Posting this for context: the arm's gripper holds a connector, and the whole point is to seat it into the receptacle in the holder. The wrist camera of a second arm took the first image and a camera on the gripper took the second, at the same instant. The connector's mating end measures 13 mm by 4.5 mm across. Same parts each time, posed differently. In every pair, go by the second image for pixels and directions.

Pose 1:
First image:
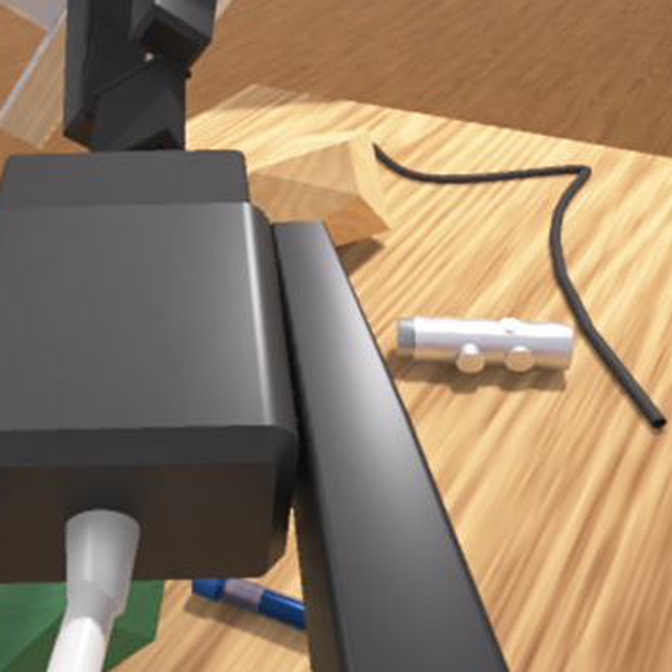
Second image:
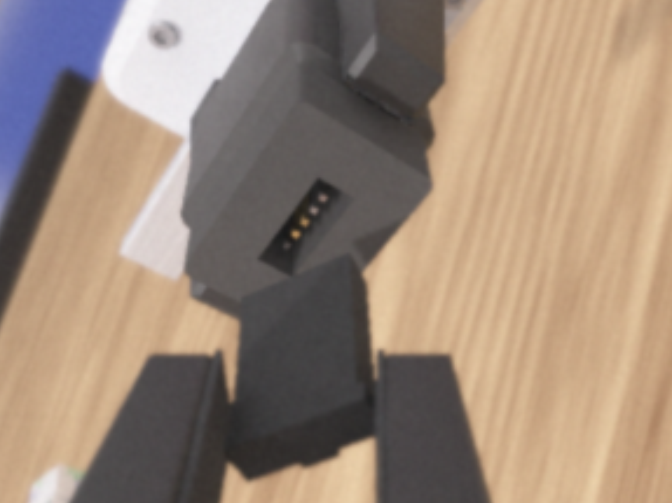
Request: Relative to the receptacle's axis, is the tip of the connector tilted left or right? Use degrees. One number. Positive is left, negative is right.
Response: 0
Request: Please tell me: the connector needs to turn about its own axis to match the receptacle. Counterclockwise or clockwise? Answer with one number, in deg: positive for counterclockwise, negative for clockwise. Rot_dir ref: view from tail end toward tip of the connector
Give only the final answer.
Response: 30
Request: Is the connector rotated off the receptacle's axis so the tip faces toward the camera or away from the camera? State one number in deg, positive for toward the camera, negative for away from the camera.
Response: 0
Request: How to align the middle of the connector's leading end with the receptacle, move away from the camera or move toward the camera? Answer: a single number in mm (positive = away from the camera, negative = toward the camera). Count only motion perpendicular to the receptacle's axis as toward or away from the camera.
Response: 0.1
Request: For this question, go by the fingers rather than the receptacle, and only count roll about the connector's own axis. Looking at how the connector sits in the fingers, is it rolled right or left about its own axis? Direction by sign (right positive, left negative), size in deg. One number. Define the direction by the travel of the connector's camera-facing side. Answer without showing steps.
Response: -24
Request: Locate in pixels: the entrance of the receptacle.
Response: [304, 229]
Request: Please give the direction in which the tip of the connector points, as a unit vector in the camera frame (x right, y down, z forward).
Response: [-0.06, -0.69, 0.73]

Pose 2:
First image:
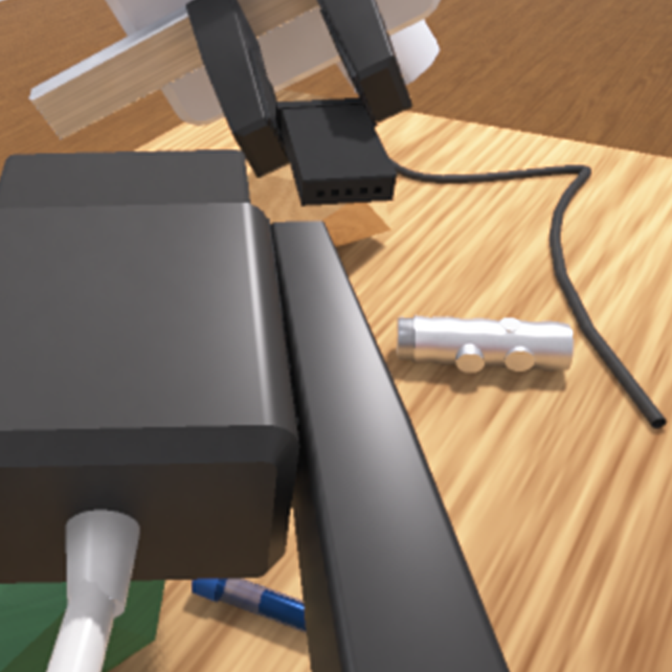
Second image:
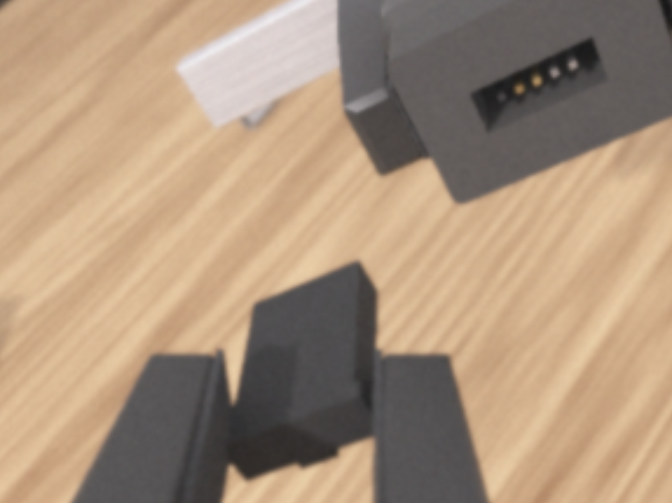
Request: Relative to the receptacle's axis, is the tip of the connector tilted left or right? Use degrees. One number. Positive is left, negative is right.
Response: 3
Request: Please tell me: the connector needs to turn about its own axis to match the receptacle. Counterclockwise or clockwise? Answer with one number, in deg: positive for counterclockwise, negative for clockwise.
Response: 1
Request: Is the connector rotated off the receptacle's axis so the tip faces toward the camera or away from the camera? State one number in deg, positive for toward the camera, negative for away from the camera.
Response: 1
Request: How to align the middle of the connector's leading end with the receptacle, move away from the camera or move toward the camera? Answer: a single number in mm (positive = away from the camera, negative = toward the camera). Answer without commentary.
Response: -18.8
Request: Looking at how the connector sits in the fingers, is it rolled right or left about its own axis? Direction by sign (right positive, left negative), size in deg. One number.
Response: -26
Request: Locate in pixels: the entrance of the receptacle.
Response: [538, 86]
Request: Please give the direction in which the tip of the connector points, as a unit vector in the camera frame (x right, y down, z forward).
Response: [0.00, -0.65, 0.76]

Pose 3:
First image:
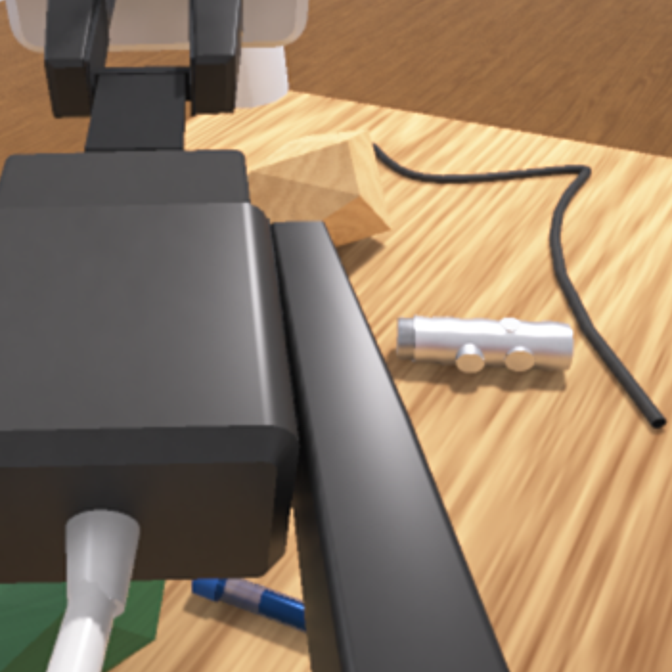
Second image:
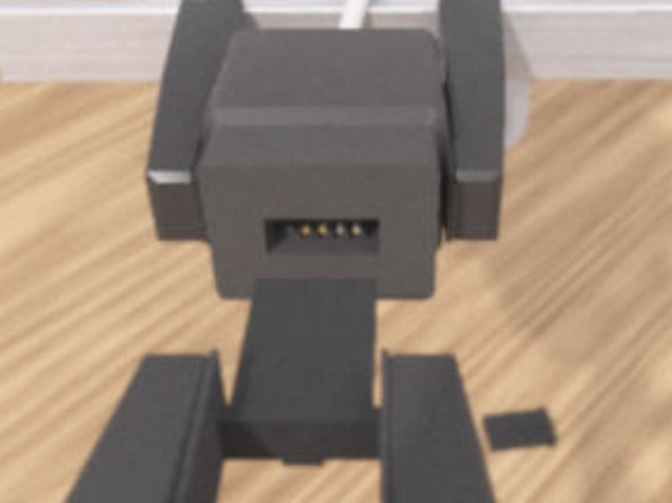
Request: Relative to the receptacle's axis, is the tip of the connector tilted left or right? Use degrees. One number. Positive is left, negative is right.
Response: -1
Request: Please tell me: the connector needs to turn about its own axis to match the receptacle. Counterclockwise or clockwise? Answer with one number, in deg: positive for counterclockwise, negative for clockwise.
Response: 0
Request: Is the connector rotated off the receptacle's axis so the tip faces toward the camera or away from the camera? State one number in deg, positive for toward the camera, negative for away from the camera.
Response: 0
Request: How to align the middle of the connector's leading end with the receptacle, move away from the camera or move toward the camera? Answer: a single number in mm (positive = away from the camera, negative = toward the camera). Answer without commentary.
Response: 0.0
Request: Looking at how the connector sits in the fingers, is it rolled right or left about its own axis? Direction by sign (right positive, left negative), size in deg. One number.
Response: 0
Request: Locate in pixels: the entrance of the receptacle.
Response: [322, 237]
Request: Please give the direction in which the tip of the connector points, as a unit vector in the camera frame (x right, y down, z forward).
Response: [0.01, -0.66, 0.75]

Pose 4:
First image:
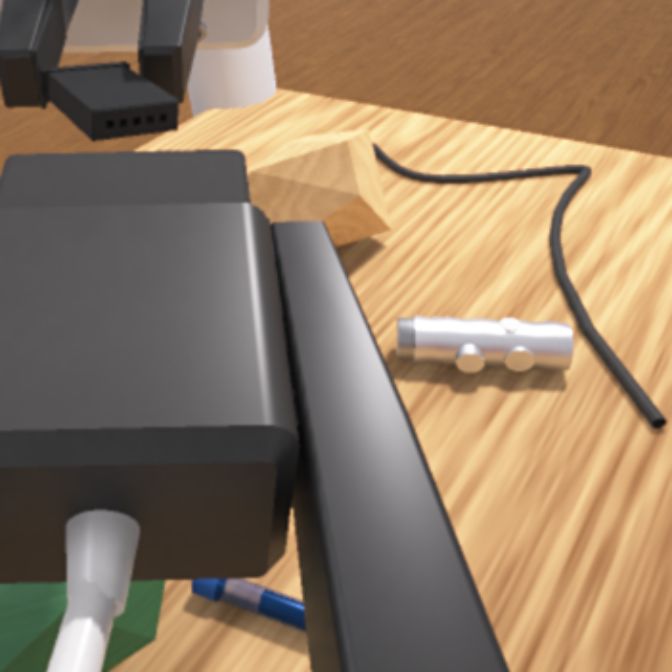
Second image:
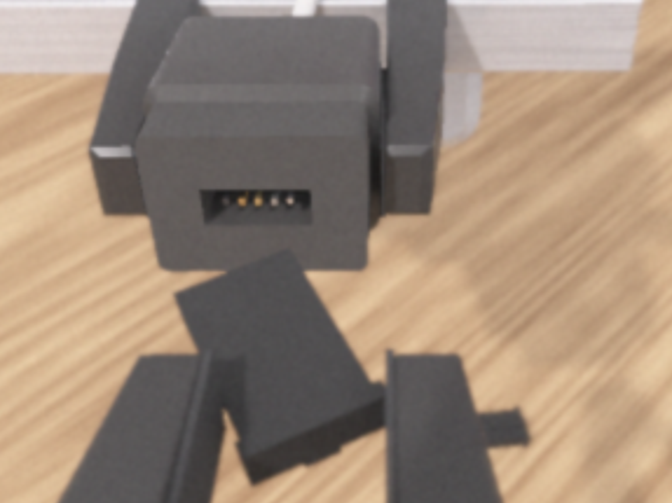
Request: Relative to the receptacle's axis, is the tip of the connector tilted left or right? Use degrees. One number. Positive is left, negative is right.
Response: 28
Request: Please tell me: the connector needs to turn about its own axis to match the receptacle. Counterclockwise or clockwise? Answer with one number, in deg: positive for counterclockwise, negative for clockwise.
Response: -6
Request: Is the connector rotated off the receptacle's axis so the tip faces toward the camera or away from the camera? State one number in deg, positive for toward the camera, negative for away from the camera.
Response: 3
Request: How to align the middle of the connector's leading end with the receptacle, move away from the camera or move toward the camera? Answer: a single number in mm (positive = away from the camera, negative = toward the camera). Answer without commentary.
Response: 1.7
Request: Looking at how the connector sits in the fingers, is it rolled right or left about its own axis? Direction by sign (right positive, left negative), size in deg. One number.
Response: -4
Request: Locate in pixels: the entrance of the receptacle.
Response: [256, 207]
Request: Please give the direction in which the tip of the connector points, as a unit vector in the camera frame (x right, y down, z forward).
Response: [-0.44, -0.70, 0.57]

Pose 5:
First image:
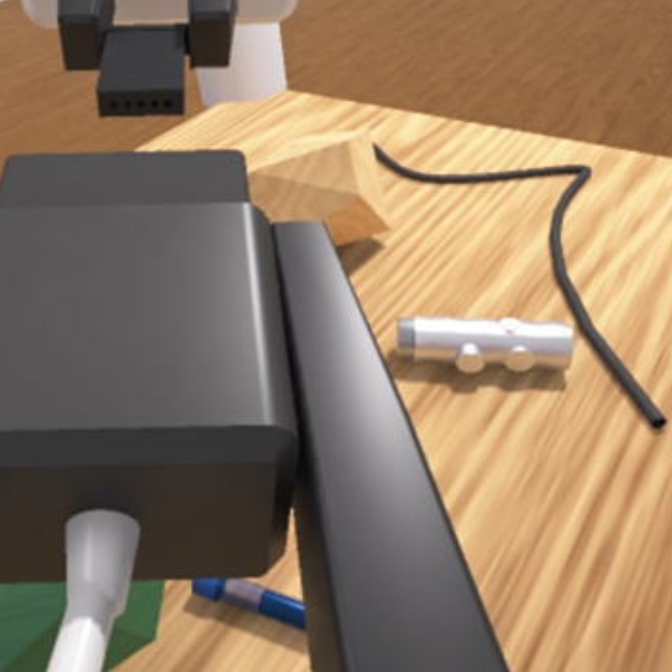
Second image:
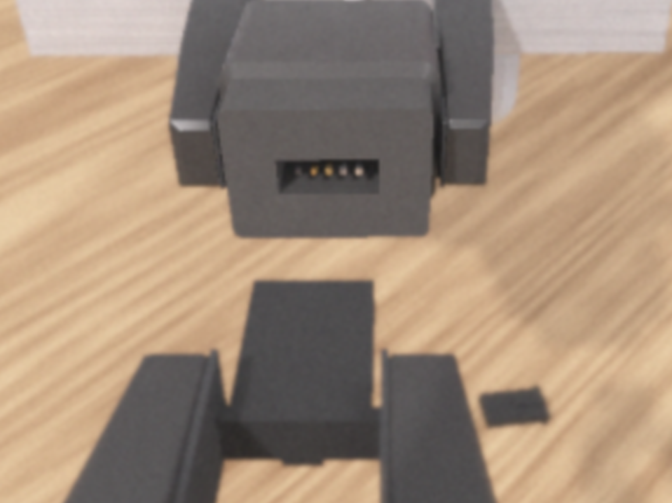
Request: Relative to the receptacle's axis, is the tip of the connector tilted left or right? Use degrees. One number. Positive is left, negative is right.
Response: 0
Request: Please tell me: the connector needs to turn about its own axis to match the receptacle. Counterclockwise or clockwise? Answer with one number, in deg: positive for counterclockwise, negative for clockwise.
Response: 0
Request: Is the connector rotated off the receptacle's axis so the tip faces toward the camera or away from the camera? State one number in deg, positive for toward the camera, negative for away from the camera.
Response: 0
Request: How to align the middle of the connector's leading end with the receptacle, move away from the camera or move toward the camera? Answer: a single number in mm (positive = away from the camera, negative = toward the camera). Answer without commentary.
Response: 0.0
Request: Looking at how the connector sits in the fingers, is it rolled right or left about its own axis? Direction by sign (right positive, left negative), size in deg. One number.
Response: 0
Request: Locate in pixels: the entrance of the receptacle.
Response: [328, 177]
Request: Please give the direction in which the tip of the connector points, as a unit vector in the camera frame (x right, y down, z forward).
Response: [0.00, -0.65, 0.76]

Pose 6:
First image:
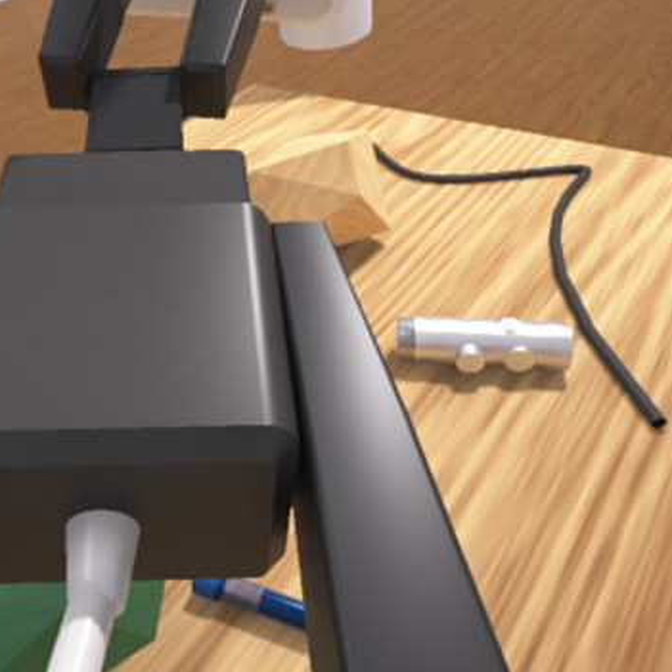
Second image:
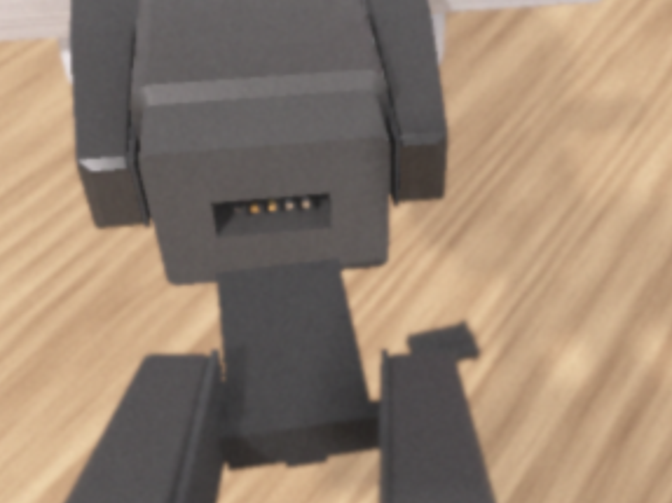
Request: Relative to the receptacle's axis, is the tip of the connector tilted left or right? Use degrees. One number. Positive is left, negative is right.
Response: 2
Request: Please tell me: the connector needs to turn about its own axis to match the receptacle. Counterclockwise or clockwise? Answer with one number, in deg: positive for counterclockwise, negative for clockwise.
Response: 0
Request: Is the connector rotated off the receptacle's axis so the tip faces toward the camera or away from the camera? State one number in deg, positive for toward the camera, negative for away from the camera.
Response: 0
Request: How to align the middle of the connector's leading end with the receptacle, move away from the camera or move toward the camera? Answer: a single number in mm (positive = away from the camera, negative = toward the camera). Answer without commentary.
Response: 0.0
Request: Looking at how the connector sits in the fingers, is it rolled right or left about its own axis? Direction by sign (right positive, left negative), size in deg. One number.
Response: 1
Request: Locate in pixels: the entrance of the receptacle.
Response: [273, 215]
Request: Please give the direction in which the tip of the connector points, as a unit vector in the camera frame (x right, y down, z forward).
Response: [-0.18, -0.73, 0.66]
